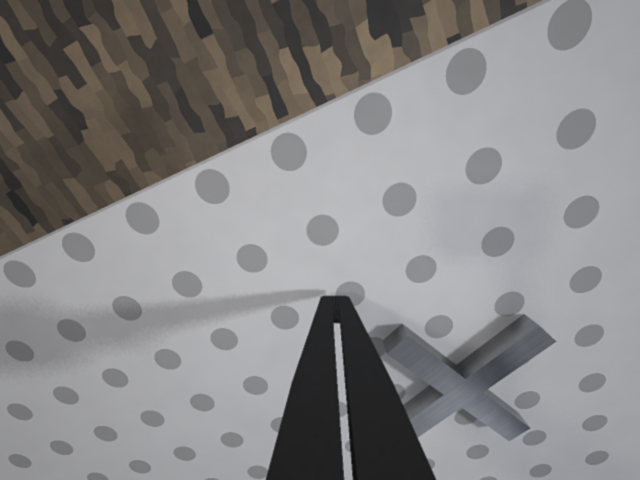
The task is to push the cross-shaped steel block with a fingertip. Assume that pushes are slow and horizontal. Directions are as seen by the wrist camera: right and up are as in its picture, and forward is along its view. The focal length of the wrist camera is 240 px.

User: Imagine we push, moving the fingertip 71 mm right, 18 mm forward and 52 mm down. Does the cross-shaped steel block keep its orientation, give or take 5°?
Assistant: Yes
